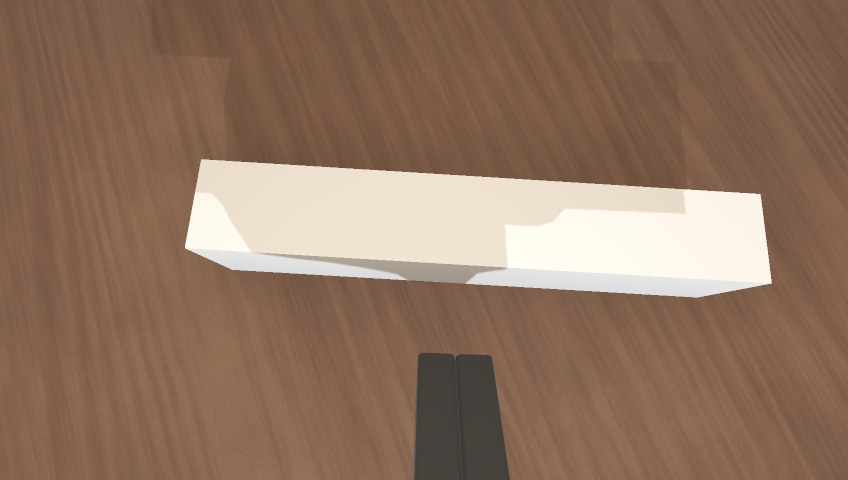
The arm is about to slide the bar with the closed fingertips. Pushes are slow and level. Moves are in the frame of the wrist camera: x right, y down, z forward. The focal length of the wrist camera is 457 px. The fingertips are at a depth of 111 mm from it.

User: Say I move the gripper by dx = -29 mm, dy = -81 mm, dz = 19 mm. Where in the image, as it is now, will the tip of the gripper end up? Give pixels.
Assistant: [345, 71]

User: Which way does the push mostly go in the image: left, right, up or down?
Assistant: up

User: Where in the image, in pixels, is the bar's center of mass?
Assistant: [473, 235]

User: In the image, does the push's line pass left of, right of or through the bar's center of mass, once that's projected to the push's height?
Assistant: Left of it

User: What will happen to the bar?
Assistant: It slides, and turns clockwise by about 40° (seen from above).

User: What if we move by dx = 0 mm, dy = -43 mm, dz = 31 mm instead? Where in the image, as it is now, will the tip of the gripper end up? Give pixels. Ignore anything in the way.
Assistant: [446, 208]

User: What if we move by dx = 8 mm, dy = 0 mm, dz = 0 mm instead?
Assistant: [484, 379]

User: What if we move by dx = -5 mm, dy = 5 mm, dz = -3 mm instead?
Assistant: [433, 405]

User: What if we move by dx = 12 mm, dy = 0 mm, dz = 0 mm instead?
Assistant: [501, 379]

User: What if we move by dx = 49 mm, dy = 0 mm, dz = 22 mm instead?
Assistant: [617, 355]
